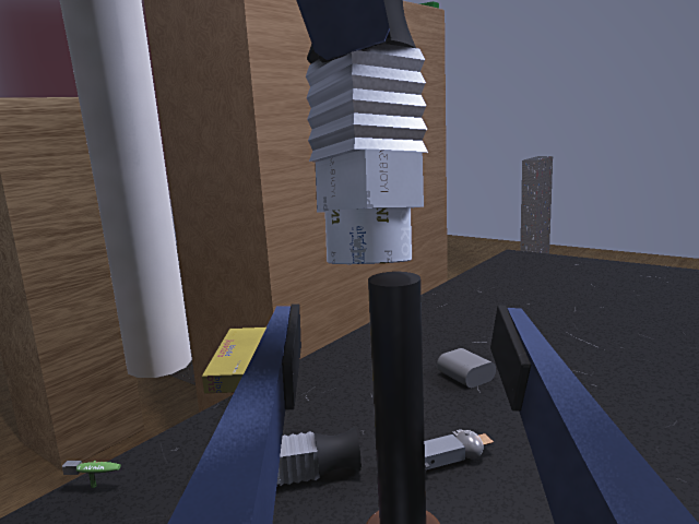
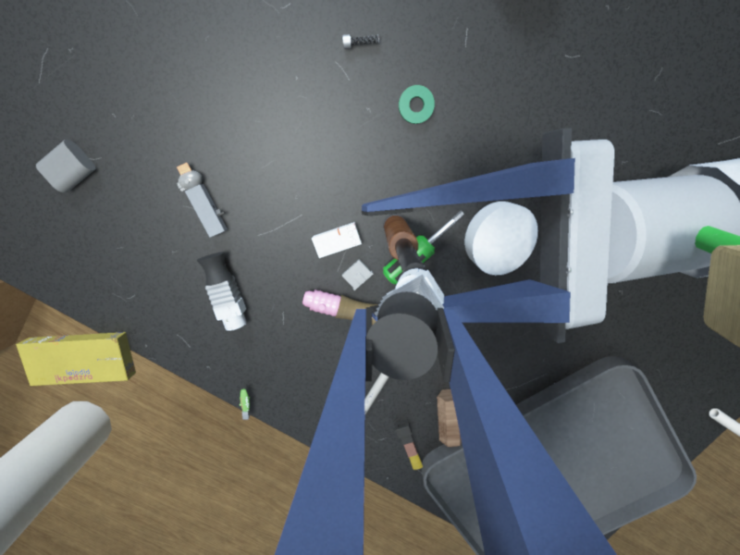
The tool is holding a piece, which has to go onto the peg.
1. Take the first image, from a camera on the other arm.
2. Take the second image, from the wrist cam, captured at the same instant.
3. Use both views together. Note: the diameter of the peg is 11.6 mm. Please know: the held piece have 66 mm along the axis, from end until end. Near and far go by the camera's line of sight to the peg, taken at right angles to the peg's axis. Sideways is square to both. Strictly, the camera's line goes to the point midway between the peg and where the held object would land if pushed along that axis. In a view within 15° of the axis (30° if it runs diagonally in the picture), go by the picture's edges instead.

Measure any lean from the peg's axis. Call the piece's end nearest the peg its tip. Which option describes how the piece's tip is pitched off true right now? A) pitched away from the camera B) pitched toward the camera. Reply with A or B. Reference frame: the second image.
A
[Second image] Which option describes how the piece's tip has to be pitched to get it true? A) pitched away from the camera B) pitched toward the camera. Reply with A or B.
B
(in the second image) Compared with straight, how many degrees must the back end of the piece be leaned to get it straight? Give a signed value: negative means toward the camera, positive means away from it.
+5°
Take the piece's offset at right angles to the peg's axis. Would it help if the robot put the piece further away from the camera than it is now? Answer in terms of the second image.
No
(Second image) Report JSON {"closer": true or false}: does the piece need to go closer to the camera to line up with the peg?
{"closer": true}
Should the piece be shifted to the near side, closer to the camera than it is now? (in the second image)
Yes
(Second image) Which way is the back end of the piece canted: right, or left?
It's canted left.
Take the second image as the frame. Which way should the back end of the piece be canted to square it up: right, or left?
It should be canted right.
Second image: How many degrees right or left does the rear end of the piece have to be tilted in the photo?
10° right.
